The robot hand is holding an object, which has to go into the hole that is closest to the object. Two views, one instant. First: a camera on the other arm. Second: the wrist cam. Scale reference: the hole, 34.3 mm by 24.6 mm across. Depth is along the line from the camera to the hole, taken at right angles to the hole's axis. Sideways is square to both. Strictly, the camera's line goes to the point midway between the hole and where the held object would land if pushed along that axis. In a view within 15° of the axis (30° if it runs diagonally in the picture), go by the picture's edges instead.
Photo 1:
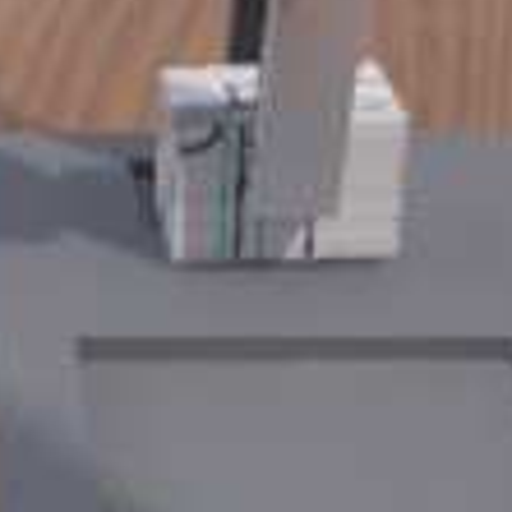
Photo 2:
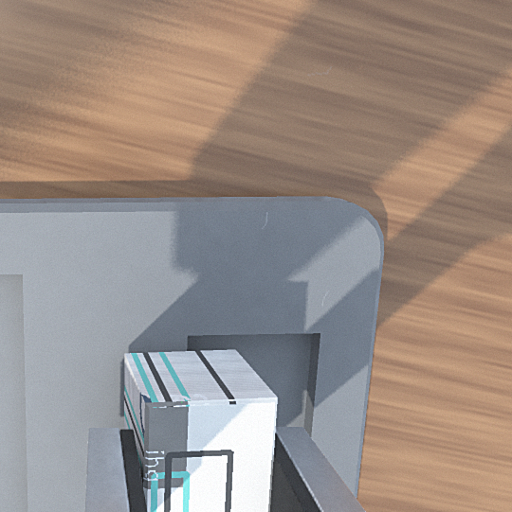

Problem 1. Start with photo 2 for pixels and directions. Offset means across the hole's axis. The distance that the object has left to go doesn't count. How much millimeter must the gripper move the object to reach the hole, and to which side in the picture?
12.5 mm to the right
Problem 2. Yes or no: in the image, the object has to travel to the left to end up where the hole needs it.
No
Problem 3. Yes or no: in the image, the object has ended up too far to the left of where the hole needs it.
Yes
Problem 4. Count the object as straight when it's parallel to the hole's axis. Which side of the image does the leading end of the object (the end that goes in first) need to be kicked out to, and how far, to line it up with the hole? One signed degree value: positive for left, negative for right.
-3°
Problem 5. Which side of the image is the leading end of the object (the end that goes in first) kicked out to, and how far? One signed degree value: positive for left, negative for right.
3°
